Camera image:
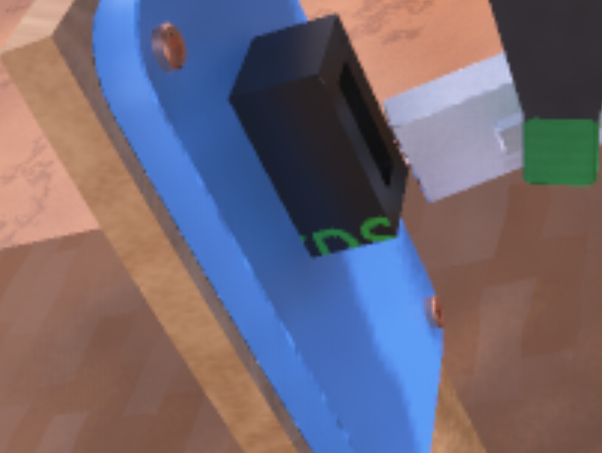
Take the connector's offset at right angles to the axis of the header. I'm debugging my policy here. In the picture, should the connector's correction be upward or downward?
Upward

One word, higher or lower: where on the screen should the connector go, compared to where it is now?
higher

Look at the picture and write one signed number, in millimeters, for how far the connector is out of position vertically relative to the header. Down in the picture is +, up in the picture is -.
+3.8 mm

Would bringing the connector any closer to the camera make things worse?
No

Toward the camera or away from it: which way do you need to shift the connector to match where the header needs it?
Toward

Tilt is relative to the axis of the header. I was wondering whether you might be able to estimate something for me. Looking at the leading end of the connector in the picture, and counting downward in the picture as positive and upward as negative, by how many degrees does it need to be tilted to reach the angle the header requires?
-7.0°

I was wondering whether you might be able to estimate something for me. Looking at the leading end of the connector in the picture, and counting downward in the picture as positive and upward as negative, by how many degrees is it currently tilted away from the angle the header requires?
+7.0°

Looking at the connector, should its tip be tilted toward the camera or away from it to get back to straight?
away
